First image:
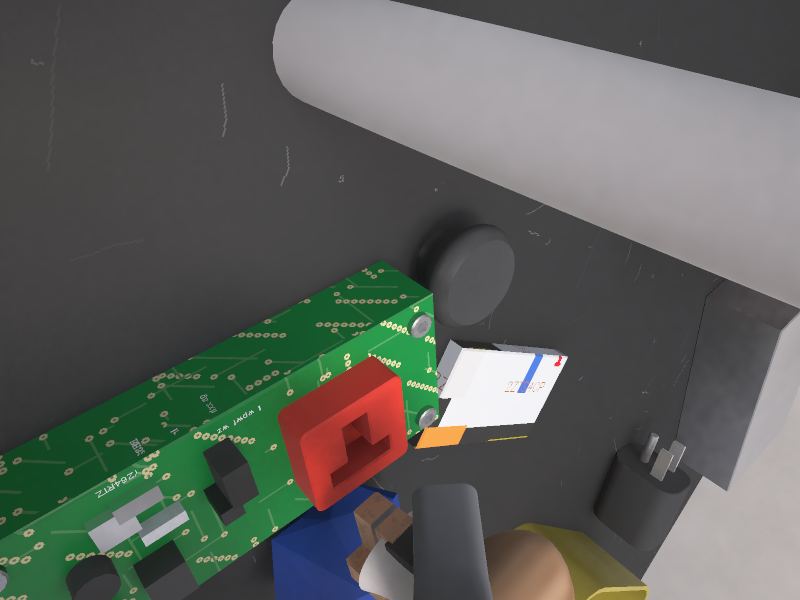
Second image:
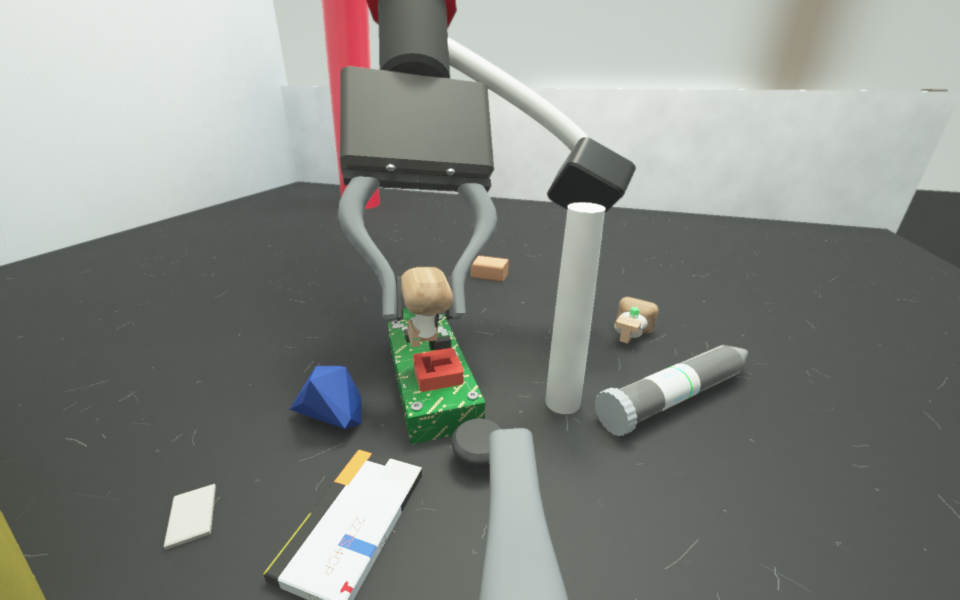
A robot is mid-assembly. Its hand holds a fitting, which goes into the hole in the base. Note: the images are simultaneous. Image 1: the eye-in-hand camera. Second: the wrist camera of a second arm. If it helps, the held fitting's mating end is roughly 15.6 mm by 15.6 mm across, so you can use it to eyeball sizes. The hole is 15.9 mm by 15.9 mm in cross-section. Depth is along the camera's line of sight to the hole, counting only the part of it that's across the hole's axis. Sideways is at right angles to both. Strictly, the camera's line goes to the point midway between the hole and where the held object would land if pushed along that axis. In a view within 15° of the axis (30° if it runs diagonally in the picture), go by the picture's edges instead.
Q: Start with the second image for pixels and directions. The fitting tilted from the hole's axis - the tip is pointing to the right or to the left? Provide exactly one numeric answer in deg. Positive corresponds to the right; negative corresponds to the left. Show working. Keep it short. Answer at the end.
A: Tip at (422, 338)
30 mm back along its center line: (425, 294)
If it were straight, that would be at (419, 291)
The difference has a component of 6.0 px to the right
At about 1.85 px/mm, that's 6.0 / 1.85 = 3.2 mm
Its back end leans asin(3.2 / 30) = 6° that way, so its tip points to the left
=> -6
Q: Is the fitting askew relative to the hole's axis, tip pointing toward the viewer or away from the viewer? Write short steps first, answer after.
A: Tip at (422, 338)
30 mm back along its center line: (425, 294)
If it were straight, that would be at (419, 291)
The difference has a component of 2.1 px toward the viewer
At about 0.8 px/mm, that's 2.1 / 0.8 = 2.6 mm
Its back end leans asin(2.6 / 30) = 5° that way, so its tip points away from the viewer
=> Away
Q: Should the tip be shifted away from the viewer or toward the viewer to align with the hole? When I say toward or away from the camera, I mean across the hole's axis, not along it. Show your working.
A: The second image: tip at (422, 338), hole at (437, 362)
The first image: tip at (370, 524), hole at (360, 445)
Let g be the gap along the axis, d the offset away from the second image's camera, and s the offset to the right in the second image
s ≈ -7.7 mm
In the second image it looks 14.3 mm out along the axis: 0.82 g + 0.58 d + 0.01 s = 14.3
In the first image it looks 12.5 mm out along the axis: 0.83 g - 0.29 d - 0.48 s = 12.5
Solving: g = 12.9 mm, d = 6.6 mm
=> Toward
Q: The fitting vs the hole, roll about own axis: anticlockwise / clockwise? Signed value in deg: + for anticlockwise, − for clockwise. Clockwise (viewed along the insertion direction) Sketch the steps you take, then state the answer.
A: Across its tip, its midline runs from (410, 339) to (435, 337)
Matched to the hole, that would run from (410, 339) to (435, 337)
So it's rolled about 0°
=> 0
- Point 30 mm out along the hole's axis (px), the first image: (456, 541)
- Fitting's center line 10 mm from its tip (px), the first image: (405, 553)
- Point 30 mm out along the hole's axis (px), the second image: (435, 317)
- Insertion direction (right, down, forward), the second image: [-0.01, 0.89, 0.45]
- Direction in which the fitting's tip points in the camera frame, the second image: [-0.13, 0.85, 0.51]
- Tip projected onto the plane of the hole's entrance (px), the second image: (424, 356)
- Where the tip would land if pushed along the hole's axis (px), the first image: (334, 484)
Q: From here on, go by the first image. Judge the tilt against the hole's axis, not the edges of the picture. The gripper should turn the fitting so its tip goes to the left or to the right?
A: So the tip goes to the right.
